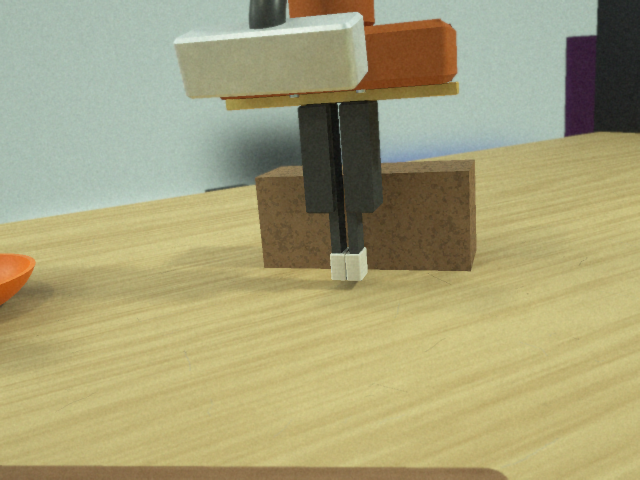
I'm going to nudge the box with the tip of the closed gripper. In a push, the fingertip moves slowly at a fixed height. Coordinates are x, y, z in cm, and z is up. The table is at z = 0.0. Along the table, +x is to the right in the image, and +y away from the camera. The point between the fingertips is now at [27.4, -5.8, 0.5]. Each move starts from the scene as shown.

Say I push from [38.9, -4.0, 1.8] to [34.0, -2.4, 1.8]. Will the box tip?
No

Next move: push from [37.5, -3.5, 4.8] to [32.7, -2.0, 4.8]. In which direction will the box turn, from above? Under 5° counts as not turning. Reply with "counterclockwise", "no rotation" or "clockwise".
no rotation

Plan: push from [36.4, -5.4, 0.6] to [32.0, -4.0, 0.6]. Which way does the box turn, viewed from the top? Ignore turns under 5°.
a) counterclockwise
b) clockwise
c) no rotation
b
